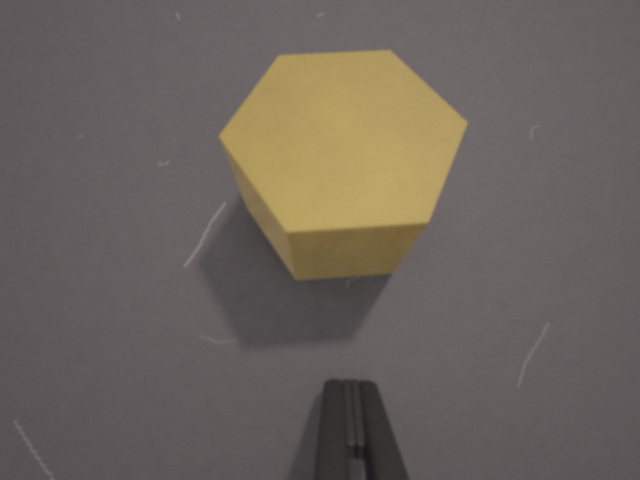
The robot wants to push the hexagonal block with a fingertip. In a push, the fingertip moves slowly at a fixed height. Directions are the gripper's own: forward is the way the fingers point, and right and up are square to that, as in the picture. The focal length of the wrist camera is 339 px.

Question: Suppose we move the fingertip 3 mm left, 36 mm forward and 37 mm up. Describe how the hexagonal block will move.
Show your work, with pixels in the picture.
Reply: The push goes from [349, 385] to [342, 228].
In the picture, it goes mostly up.
The center of mass is at [340, 172]. Projected to the push's height, it's at [337, 197].
The push's line passes through the center of mass.
Pushing up, through the center of mass, slides it with almost no turn.
Answer: It slides along with almost no turn.

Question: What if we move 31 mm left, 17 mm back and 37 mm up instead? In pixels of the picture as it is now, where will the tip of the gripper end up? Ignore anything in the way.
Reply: [220, 305]

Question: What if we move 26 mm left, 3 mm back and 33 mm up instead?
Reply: [256, 289]

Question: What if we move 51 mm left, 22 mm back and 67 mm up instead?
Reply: [86, 161]

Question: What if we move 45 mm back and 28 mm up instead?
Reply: [380, 468]
